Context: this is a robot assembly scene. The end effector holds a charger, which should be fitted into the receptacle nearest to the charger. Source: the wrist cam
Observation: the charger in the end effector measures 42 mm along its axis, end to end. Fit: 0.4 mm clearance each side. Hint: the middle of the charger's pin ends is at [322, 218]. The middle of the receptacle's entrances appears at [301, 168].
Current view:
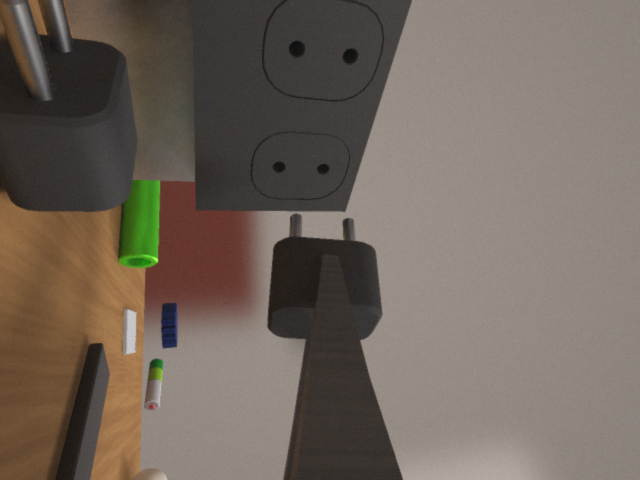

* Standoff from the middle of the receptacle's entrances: 32.2 mm
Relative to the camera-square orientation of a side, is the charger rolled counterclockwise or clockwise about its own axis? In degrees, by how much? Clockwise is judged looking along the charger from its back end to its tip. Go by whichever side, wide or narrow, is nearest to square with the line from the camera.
8° clockwise
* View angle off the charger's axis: 50°
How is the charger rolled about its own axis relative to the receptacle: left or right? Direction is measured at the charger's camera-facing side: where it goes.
Left
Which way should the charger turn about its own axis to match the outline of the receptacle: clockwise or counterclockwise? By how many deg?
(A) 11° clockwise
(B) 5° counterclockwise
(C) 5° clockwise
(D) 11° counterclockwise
C
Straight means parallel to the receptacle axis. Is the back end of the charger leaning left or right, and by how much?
Left, 14°
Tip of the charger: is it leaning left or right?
Right.
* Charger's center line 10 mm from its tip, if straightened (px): [329, 237]
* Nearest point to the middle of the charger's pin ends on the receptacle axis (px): [317, 219]
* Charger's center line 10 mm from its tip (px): [322, 240]
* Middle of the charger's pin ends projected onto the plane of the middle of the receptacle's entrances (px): [305, 167]
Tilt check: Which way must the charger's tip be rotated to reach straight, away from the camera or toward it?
The tip must be rotated 5° away from the camera.
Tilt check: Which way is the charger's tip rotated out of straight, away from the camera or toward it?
The tip is rotated 5° toward the camera.
